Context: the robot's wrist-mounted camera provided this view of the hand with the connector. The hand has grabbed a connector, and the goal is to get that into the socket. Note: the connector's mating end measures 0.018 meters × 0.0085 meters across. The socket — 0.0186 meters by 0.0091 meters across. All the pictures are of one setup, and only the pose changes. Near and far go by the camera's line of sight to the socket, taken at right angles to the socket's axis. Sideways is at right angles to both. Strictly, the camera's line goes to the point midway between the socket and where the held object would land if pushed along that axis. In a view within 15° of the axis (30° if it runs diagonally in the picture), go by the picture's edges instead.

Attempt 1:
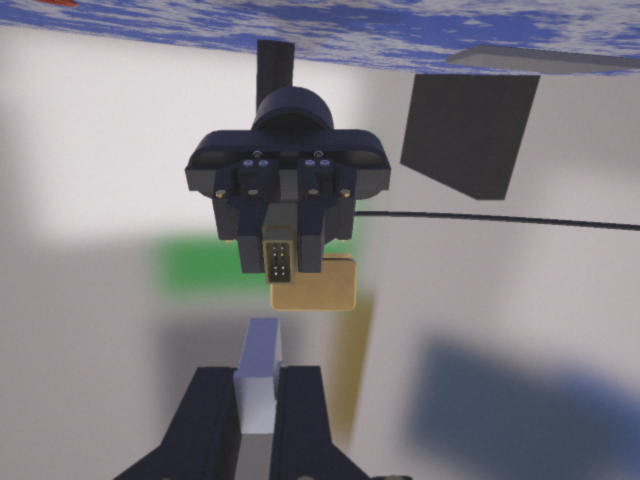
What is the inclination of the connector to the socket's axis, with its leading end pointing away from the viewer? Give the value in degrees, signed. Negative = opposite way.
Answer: 0
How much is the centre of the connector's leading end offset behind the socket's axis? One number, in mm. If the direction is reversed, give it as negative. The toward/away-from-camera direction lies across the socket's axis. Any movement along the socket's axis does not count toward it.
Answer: 0.0
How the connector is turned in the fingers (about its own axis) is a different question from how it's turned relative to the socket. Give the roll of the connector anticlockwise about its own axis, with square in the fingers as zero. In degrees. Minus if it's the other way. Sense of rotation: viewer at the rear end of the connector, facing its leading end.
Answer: 0
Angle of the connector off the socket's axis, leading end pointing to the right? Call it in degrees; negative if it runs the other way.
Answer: 0
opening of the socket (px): [278, 263]
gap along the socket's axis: 44.8 mm

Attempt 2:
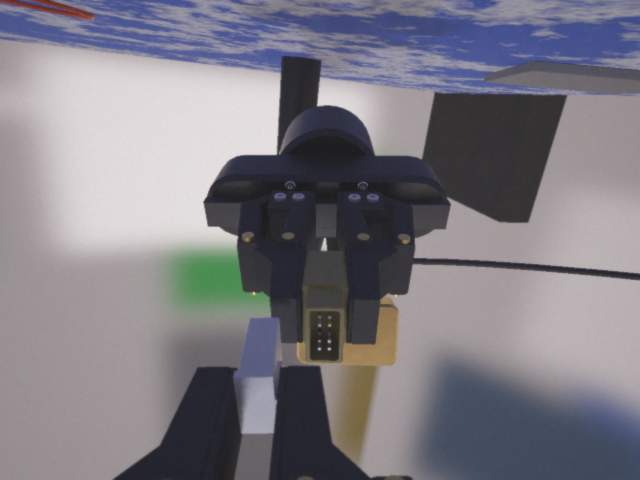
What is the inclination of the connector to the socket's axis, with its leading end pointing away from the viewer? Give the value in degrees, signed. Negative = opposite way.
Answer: -2
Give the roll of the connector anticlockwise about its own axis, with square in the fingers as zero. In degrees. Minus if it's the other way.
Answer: 0
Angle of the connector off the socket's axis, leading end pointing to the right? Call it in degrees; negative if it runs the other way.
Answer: -2
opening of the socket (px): [324, 336]
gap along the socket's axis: 3.2 mm

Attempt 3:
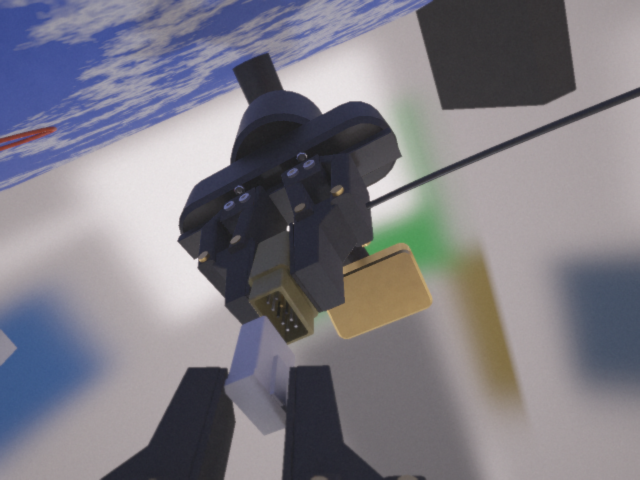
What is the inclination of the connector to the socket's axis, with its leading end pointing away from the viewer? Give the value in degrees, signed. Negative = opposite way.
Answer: 0
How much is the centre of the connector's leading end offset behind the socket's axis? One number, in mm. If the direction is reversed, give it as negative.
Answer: 3.9
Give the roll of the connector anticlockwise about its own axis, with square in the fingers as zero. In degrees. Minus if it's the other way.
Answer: 27
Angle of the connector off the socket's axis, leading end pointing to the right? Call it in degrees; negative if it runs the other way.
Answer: 0
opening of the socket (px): [281, 318]
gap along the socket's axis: 6.5 mm

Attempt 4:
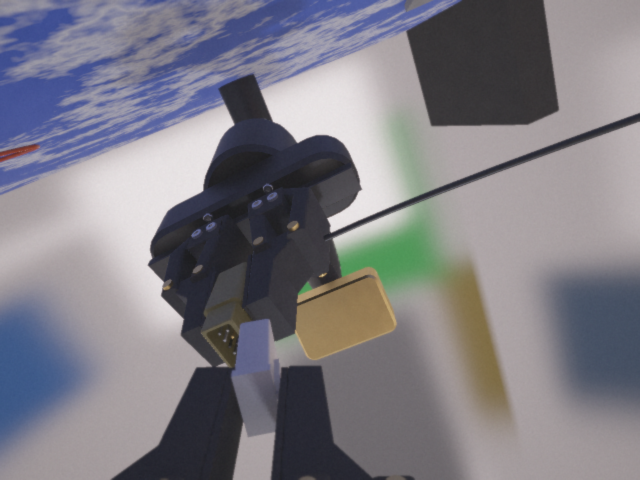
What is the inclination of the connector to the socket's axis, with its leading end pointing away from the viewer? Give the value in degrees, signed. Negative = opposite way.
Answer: 5
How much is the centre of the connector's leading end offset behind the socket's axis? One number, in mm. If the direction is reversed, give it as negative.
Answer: -10.8
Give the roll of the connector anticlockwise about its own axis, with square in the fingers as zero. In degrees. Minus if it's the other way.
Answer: 7
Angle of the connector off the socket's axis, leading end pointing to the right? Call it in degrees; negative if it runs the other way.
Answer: -5
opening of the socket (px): [232, 348]
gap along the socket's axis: 8.6 mm

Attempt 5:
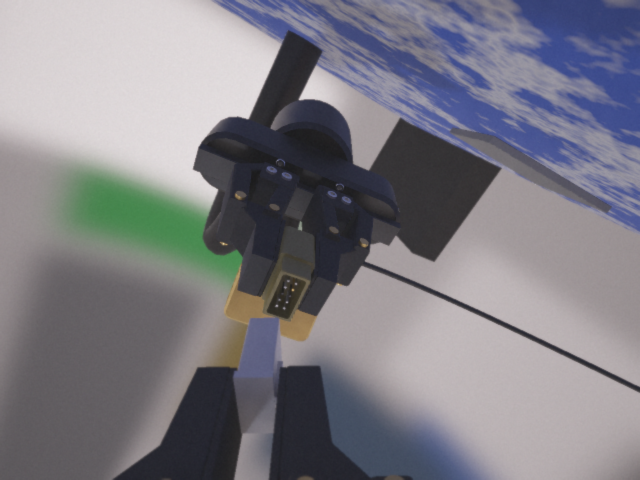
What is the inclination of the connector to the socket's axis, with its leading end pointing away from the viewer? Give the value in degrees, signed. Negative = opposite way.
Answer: 0
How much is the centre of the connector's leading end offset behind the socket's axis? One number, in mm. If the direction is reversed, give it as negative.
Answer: -4.6
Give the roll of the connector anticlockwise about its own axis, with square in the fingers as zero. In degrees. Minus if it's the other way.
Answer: 0
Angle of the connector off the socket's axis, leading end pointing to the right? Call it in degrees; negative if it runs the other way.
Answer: 0
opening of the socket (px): [285, 297]
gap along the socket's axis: 28.9 mm

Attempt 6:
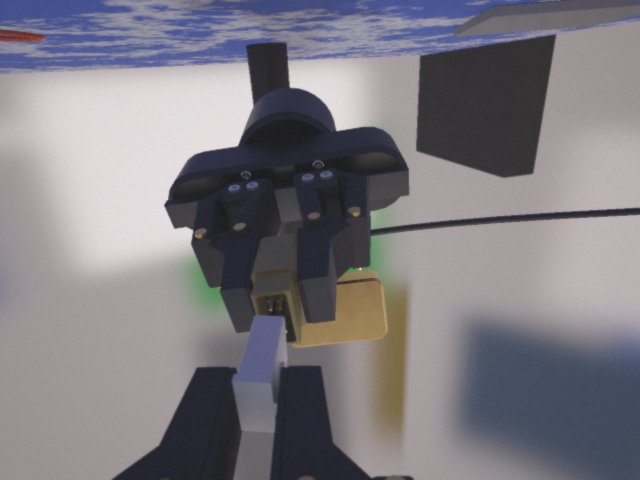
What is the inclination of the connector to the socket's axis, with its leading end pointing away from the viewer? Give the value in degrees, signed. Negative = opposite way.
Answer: -6
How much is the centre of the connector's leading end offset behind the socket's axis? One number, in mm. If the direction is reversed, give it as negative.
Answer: 1.6
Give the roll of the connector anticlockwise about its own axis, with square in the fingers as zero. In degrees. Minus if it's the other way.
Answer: 0
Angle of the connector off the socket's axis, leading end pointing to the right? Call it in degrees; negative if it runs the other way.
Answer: 4
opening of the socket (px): [276, 320]
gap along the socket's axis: 6.1 mm

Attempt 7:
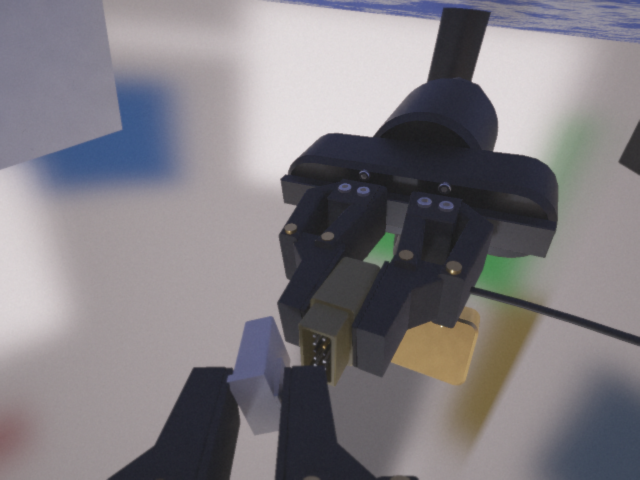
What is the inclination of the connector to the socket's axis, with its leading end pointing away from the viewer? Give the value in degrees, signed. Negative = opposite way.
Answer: 17
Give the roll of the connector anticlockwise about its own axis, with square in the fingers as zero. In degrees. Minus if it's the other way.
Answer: 15
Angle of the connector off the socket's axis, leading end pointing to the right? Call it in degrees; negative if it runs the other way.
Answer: -22
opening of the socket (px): [317, 356]
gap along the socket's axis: 2.3 mm
